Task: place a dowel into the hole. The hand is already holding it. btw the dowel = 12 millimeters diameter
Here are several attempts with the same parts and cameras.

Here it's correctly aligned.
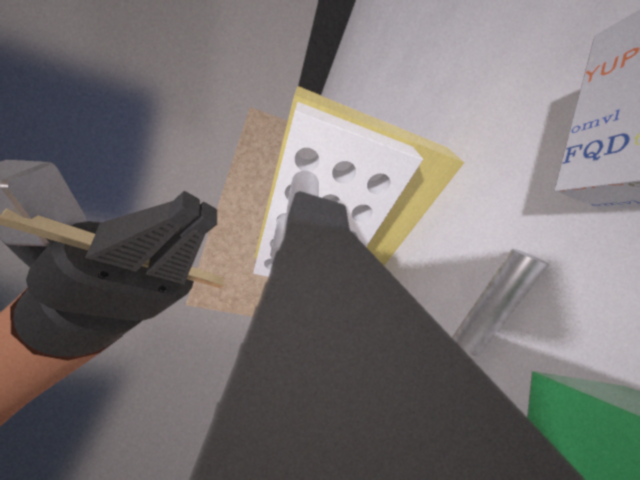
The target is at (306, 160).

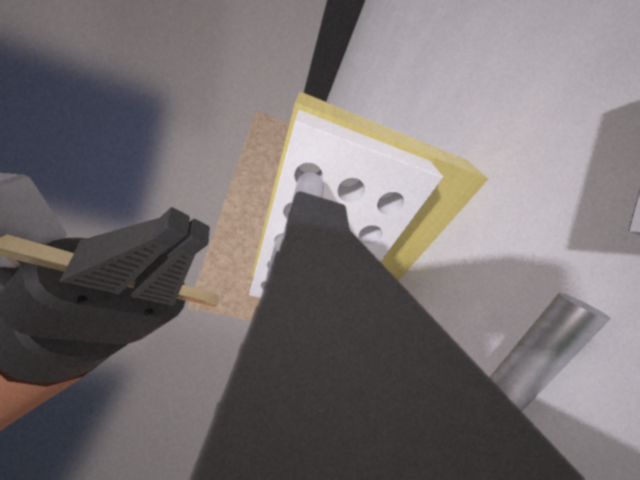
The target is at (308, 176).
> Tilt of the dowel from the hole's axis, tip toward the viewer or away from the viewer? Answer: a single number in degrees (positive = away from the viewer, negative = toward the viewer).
1
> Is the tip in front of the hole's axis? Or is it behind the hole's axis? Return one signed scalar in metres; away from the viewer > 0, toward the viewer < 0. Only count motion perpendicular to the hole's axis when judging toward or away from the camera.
0.002
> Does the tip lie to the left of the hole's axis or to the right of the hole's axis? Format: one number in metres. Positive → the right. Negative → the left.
0.001

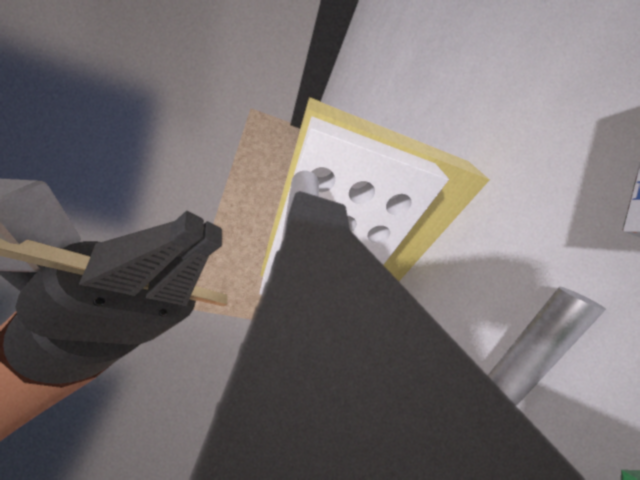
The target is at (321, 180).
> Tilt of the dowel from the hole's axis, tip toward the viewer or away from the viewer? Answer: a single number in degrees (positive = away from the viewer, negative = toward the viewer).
0
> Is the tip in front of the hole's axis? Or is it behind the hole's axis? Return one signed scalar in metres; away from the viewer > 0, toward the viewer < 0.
-0.002
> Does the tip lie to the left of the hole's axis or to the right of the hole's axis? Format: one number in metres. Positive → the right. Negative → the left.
-0.007

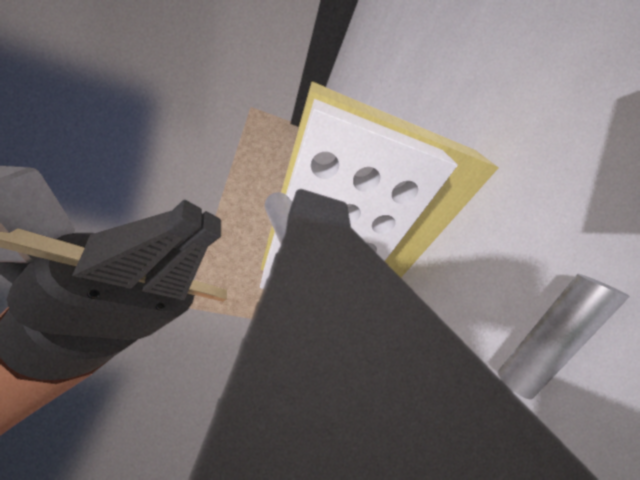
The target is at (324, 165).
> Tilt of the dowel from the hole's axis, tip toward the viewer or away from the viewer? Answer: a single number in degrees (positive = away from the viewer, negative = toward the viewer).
16
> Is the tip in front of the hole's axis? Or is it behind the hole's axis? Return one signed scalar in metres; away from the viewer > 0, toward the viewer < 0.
0.016
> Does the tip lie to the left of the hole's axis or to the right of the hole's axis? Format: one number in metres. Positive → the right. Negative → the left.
-0.019

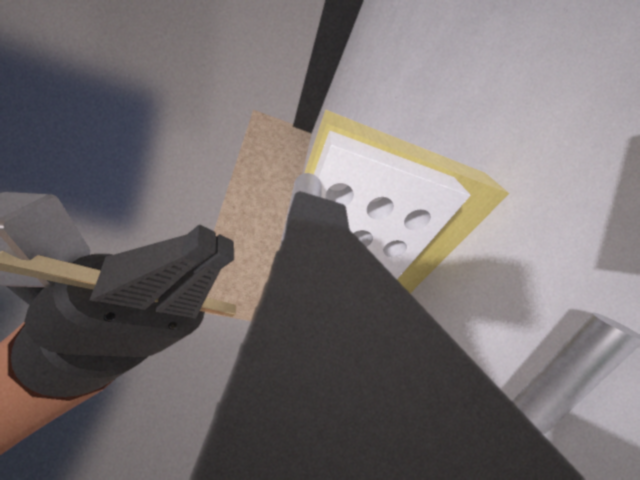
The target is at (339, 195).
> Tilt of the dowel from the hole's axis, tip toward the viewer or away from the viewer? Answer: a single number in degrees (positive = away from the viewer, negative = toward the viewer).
2
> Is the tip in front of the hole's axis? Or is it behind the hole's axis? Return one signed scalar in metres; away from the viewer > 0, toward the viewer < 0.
-0.006
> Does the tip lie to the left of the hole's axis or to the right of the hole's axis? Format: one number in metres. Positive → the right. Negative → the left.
-0.014

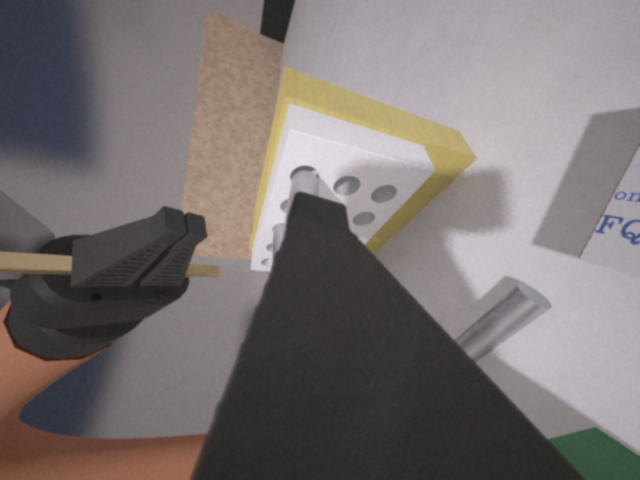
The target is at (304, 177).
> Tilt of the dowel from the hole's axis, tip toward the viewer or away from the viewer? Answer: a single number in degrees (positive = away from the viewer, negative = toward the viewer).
16
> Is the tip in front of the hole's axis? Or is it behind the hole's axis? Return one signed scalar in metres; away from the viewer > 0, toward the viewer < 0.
0.000
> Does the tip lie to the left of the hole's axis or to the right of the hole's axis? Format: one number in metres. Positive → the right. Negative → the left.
0.000

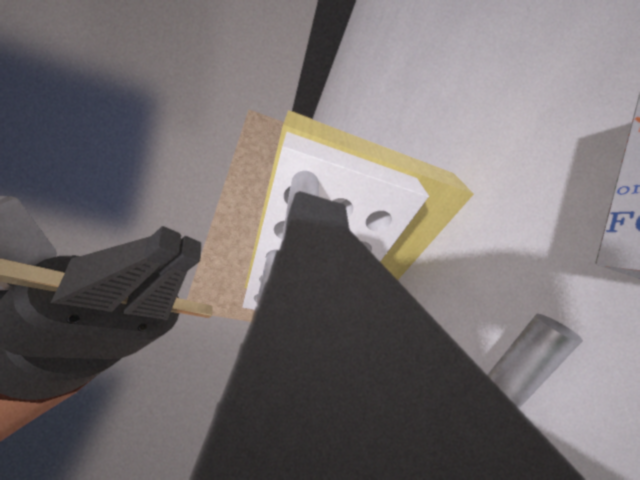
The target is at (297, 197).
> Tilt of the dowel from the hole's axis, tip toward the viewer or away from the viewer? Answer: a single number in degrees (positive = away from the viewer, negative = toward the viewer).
0
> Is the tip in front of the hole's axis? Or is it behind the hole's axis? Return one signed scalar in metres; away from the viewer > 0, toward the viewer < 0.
-0.007
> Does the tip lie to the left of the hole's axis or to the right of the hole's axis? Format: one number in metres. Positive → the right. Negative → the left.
0.003

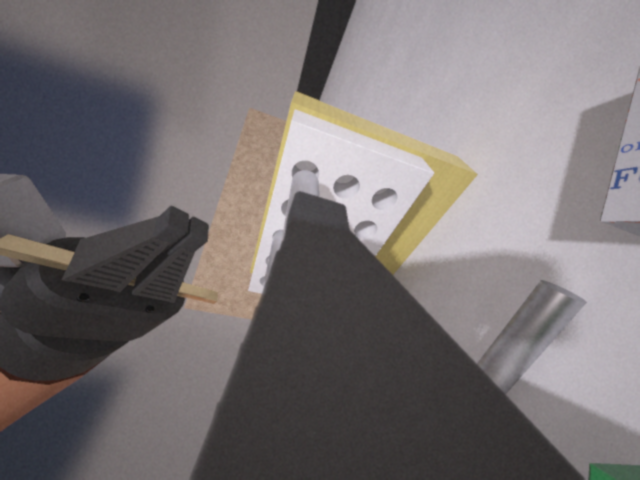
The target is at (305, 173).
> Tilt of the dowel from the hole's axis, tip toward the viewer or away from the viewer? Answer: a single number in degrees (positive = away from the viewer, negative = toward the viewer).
0
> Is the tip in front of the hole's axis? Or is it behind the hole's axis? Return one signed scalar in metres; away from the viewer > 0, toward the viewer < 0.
0.000
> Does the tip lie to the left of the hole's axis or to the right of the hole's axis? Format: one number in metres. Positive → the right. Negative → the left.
0.000
